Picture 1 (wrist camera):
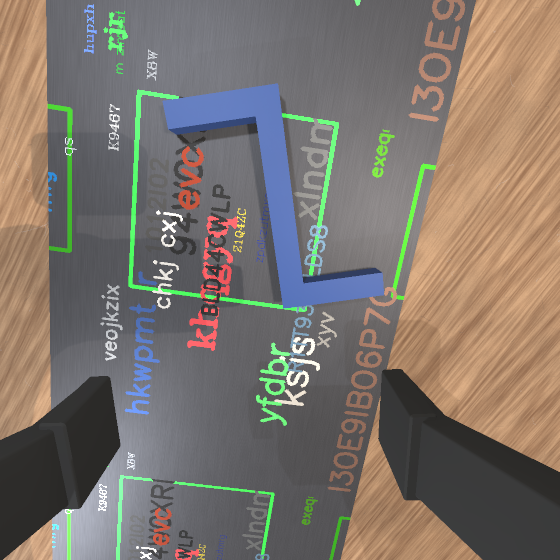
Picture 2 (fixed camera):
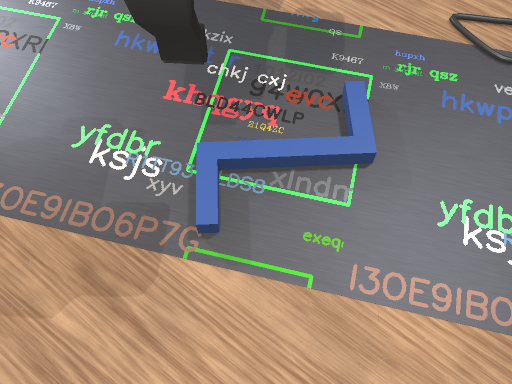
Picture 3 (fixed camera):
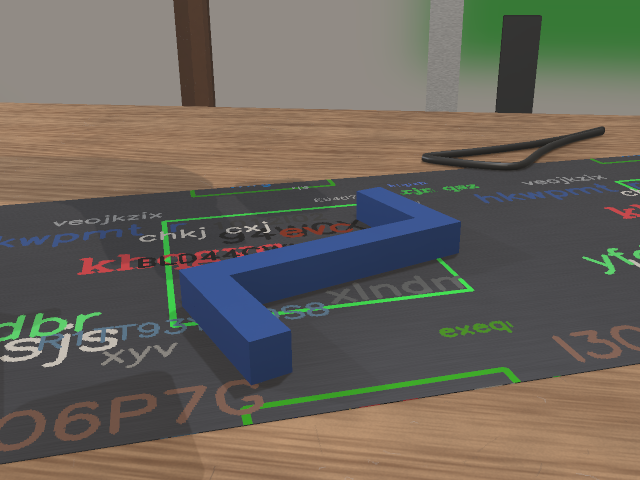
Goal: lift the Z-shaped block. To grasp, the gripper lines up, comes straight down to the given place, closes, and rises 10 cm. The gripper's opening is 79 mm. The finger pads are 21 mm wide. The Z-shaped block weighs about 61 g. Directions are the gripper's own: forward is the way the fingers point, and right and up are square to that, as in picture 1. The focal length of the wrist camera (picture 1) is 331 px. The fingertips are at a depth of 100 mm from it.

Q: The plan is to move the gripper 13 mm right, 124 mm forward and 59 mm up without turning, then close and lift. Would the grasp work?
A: No.

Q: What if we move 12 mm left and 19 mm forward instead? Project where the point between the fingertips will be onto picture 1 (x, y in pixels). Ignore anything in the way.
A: (219, 376)

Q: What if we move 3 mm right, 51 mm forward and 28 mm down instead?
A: (267, 395)

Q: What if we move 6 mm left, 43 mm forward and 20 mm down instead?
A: (245, 390)

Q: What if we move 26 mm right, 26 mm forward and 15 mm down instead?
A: (323, 401)

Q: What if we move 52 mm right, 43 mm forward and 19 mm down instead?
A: (375, 385)

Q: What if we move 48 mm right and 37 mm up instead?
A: (417, 284)

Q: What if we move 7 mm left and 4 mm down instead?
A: (225, 420)

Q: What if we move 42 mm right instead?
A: (389, 405)
